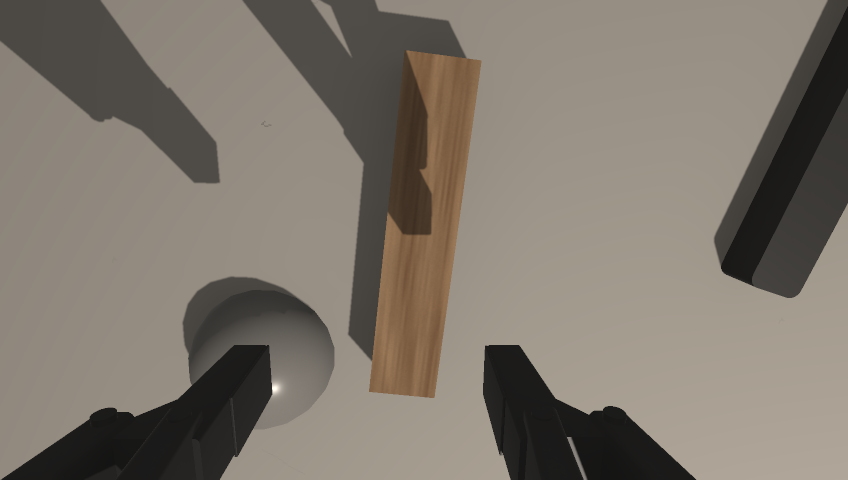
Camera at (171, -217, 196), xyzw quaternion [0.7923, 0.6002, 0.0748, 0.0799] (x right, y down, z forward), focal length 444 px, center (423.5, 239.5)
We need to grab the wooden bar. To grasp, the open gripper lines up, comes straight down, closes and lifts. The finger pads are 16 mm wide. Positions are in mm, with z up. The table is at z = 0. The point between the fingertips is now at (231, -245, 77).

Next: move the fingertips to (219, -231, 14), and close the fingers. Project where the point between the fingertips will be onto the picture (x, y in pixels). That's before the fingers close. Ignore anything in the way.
(413, 262)

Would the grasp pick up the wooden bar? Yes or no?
Yes
